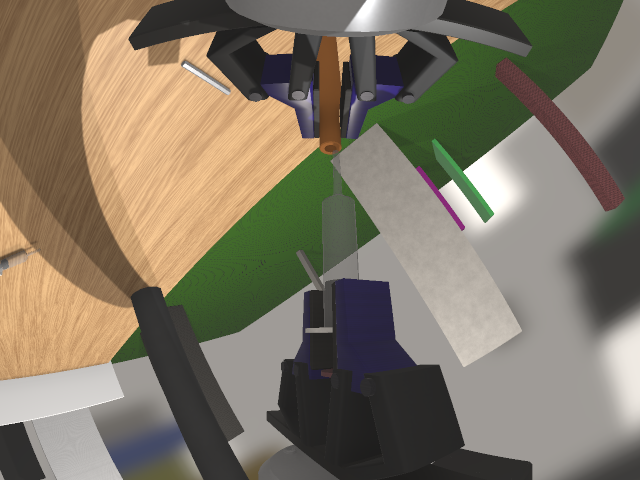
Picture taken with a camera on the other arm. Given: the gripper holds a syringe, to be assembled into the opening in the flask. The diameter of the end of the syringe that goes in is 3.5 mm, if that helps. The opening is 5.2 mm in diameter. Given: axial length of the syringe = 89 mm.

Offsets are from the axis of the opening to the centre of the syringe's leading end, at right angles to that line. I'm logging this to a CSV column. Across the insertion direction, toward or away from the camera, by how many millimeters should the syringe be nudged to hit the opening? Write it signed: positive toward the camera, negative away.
2.4
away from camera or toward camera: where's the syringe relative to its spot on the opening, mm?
away from camera, 2.4 mm
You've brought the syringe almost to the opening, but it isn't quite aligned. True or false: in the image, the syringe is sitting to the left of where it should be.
False
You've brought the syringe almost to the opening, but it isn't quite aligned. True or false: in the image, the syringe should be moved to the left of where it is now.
True
